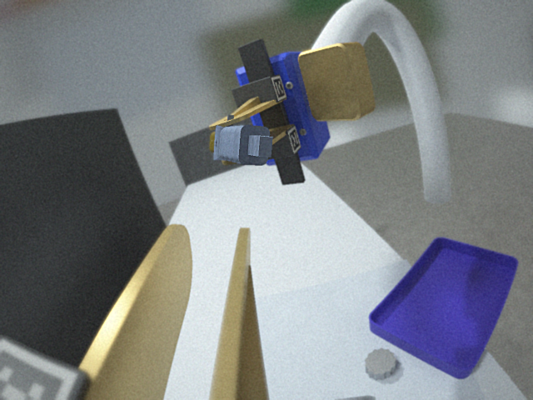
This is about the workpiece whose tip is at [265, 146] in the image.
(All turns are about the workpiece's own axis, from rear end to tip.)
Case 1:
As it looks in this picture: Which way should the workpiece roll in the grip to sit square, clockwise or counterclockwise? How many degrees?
26° counterclockwise

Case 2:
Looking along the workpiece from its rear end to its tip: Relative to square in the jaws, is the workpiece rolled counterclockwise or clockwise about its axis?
counterclockwise
